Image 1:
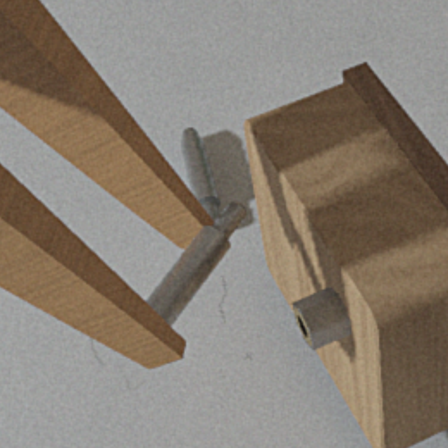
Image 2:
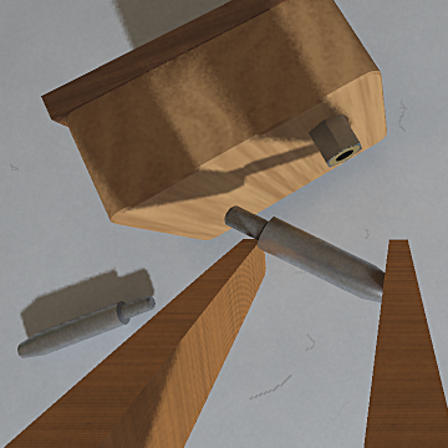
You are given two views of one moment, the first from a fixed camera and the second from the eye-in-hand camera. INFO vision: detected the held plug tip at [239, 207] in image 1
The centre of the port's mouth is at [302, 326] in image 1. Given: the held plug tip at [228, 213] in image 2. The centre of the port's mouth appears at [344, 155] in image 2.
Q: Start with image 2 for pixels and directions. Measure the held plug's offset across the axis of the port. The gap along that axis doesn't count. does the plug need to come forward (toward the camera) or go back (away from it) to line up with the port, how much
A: back, 8.9 mm

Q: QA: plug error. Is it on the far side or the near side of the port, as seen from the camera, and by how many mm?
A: Near side, 8.9 mm

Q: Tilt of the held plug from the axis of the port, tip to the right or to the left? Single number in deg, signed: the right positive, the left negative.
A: -33.4

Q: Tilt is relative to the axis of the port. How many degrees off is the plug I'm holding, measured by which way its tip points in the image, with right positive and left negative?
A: -33.4°

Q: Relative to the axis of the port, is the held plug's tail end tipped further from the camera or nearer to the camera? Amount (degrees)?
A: further, 1.5 degrees

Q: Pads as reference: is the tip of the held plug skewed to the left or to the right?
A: left
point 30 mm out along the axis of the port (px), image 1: [191, 375]
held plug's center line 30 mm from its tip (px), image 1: [173, 293]
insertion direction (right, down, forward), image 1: [0.90, -0.36, 0.25]
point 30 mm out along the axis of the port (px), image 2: [397, 243]
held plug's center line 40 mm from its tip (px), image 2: [366, 280]
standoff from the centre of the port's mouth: 1.2 mm
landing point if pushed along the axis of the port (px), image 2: [226, 209]
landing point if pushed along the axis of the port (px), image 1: [244, 205]

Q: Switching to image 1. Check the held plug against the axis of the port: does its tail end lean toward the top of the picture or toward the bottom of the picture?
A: down
